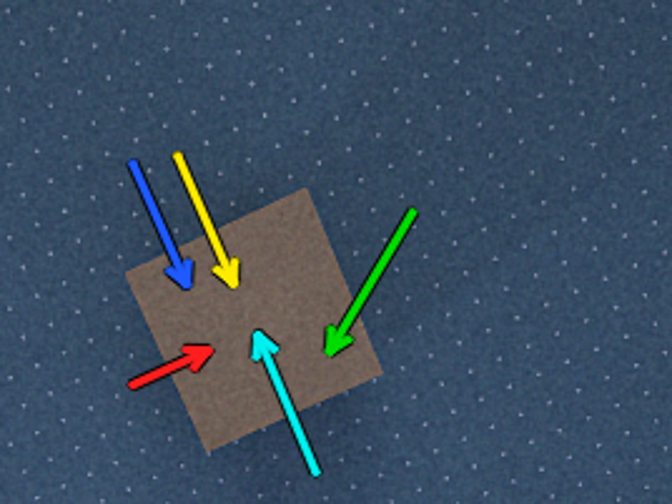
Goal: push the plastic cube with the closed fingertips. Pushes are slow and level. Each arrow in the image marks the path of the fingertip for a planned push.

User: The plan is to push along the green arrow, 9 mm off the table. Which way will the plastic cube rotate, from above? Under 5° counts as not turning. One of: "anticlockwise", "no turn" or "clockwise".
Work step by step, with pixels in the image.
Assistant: The push goes from (412, 212) to (329, 351).
In the image, it goes mostly down.
The center of mass is at (254, 326).
The push's line passes right of the center of mass.
Pushing down, right of the center of mass, turns it clockwise.
Answer: clockwise
